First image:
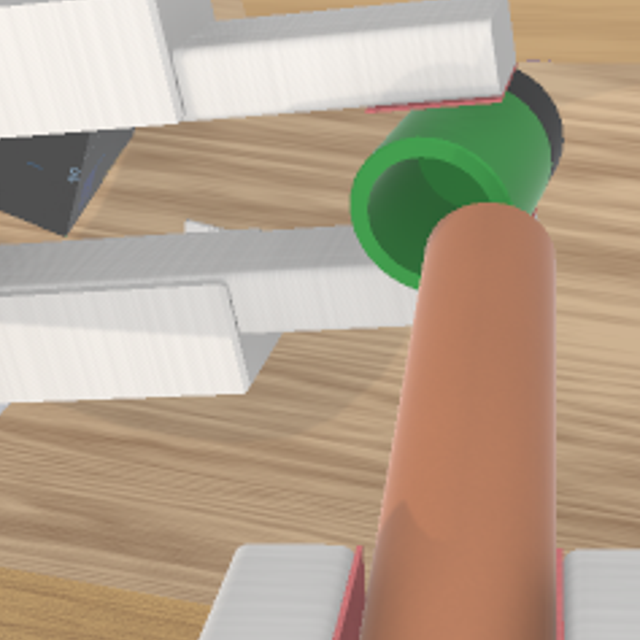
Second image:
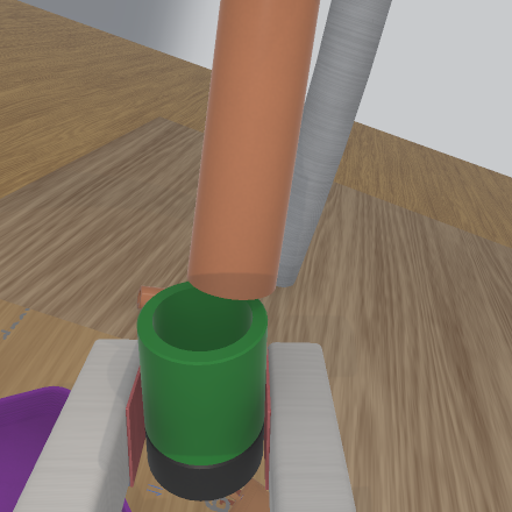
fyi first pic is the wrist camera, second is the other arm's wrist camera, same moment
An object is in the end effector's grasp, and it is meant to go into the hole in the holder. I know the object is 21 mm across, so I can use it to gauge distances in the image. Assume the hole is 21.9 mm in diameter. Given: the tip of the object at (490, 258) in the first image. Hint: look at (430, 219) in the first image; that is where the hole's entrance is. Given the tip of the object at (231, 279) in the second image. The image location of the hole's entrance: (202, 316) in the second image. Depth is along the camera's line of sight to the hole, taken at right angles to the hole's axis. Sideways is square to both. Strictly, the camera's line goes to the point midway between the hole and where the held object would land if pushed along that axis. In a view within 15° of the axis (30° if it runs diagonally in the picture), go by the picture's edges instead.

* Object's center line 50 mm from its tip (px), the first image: (471, 479)
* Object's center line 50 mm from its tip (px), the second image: (261, 64)
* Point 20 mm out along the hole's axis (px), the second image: (201, 236)
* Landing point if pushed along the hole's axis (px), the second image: (231, 289)
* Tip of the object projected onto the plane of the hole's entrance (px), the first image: (494, 250)

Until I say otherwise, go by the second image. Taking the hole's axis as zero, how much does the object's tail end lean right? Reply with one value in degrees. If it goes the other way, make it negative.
8

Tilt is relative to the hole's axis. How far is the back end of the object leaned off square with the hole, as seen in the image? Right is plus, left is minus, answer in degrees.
8°

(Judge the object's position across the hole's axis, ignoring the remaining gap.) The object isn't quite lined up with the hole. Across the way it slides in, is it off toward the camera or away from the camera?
away

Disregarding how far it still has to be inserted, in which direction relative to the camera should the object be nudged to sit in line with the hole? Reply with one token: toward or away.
toward

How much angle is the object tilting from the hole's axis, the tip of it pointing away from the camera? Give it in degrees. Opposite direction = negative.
-11

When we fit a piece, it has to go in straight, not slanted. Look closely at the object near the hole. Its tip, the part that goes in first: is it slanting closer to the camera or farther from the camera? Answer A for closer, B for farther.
A
